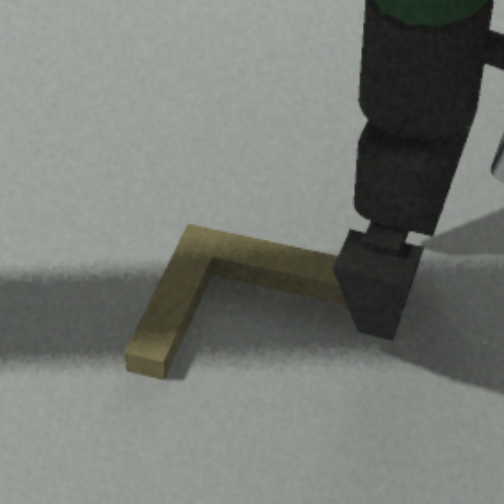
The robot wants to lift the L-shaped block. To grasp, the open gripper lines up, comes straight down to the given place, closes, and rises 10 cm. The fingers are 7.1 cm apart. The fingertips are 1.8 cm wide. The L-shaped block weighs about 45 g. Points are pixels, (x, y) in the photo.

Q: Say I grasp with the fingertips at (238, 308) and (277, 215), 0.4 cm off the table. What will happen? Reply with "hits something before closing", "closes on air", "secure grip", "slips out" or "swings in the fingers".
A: secure grip
